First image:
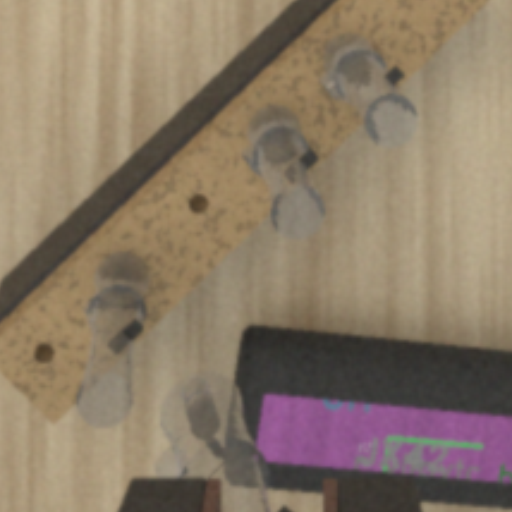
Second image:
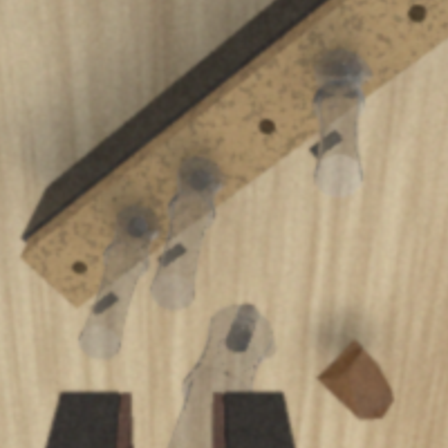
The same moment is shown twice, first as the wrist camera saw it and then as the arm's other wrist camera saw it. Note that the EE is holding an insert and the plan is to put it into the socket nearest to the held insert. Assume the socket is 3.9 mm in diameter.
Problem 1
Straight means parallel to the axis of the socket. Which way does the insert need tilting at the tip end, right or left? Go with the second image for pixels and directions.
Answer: Left
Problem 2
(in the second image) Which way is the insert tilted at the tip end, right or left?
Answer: Right
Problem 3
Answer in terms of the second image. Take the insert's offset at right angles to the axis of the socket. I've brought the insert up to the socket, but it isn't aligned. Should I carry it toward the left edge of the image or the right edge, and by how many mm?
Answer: The left edge, 1.3 mm
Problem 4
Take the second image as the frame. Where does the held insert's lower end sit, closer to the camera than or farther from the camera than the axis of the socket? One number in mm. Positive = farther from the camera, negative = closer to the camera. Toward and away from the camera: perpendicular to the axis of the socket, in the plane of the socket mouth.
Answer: -0.8
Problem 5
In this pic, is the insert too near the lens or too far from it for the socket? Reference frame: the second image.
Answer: Too near
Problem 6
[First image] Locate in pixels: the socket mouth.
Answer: (198, 204)
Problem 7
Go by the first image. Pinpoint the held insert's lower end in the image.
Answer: (194, 390)
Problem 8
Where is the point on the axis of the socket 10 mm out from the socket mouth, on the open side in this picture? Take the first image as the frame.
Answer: (199, 222)
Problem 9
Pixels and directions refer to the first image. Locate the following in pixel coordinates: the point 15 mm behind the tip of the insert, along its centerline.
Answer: (214, 454)
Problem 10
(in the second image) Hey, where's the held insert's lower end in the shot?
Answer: (249, 312)
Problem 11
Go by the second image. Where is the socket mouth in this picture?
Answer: (266, 126)
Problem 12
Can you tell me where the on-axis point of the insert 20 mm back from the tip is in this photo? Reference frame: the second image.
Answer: (218, 390)
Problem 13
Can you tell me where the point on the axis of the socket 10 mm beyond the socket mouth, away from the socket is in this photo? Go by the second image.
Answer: (264, 147)
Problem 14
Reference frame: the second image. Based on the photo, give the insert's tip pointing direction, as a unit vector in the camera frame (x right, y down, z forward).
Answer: [0.25, -0.51, 0.82]
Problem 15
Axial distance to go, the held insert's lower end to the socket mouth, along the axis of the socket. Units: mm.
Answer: 69.3 mm
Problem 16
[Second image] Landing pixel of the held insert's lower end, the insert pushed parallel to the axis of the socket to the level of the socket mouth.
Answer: (273, 124)
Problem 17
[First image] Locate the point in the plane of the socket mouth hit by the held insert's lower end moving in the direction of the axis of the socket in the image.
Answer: (192, 208)
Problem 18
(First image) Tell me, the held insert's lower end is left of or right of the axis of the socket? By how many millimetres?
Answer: 1.3 mm left
